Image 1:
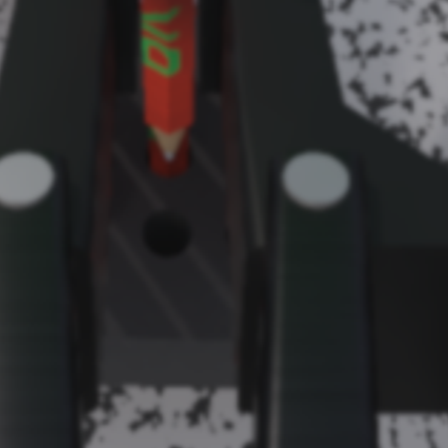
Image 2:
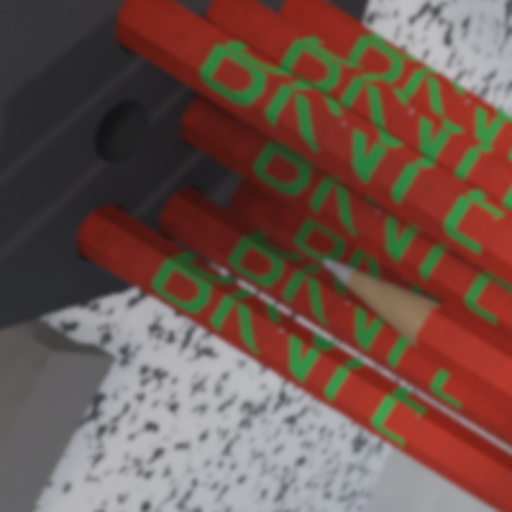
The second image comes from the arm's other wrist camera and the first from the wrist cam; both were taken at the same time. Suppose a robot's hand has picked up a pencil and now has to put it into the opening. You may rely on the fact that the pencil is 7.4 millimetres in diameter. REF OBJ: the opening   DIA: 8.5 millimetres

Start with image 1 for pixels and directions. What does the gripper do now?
It's lined up and straight, so guide it straight in.
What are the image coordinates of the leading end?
(169, 157)
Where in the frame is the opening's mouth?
(166, 233)
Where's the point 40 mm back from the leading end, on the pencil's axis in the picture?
(168, 21)
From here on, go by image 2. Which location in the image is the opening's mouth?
(122, 132)
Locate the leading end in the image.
(325, 261)
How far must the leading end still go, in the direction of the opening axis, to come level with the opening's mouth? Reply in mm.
29.6 mm
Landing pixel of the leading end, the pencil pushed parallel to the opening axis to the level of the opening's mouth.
(122, 135)
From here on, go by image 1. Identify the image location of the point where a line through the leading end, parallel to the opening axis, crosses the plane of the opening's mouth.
(169, 233)
